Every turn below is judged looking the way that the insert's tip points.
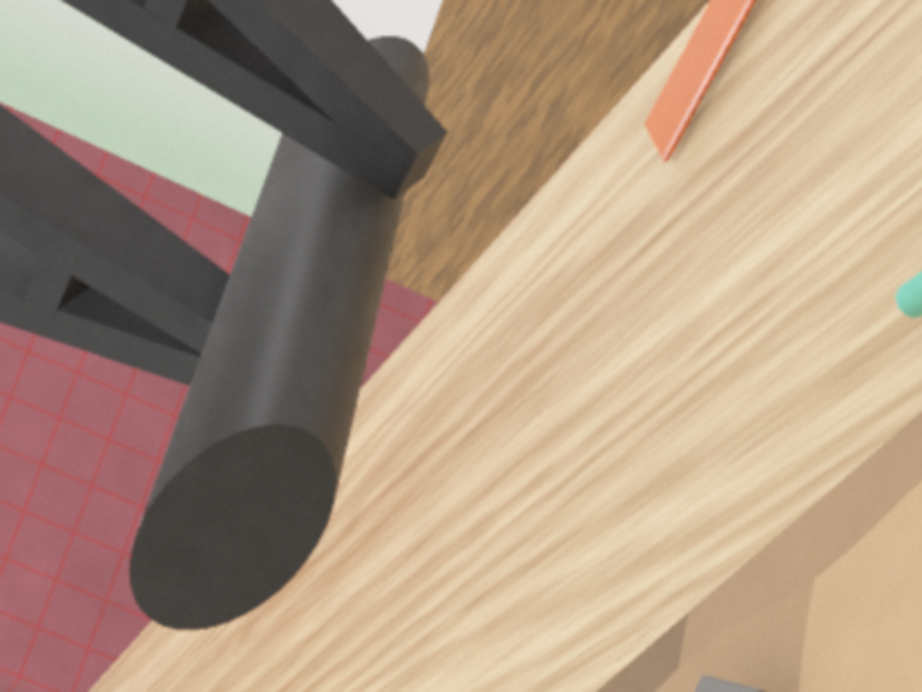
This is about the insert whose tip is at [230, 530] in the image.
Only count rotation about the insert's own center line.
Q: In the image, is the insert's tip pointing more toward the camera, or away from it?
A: Toward
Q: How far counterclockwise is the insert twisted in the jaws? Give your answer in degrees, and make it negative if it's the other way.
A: 13
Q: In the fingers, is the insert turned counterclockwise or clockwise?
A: Counterclockwise
